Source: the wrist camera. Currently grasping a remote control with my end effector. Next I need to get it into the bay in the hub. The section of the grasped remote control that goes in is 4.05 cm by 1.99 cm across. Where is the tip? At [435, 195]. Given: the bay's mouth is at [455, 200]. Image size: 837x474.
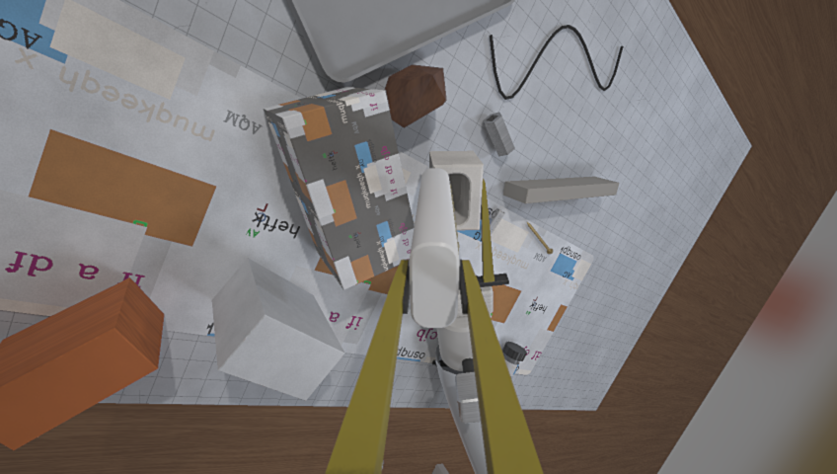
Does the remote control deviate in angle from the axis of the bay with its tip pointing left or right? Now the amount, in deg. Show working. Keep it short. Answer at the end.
Tip at [435, 195]
50 mm back along its center line: [434, 219]
If it were straight, that would be at [440, 221]
The difference has a component of 5.0 px left
At about 1.66 px/mm, that's 5.0 / 1.66 = 3.0 mm
Its back end leans asin(3.0 / 50) = 3° that way, so its tip points right
So: 3 degrees right
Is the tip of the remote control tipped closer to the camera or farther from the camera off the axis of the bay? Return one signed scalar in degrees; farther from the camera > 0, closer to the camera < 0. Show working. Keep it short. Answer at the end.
If it were straight, the remote control would be seen about 19° from end-on
It's seen about 17° from end-on
Its back end leans 19 - 17 = 2° closer to the camera, so its tip points farther from the camera
So: 2
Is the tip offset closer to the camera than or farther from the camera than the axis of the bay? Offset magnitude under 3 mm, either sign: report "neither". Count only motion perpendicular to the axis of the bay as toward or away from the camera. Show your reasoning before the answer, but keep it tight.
Tip at [435, 195], bay at [455, 200]
Gap along the axis ≈ 17.4 mm
Pushed straight in, it lands at [433, 188]
Its miss has a component of 17.8 px closer to the camera
Scale that way ≈ 1.23 px/mm
Offset = 17.8 / 1.23 = 14.5 mm
So: closer
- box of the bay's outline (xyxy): [440, 173, 469, 225]
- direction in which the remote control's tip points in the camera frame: [0.03, -0.40, 0.91]
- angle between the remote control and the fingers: 0 degrees
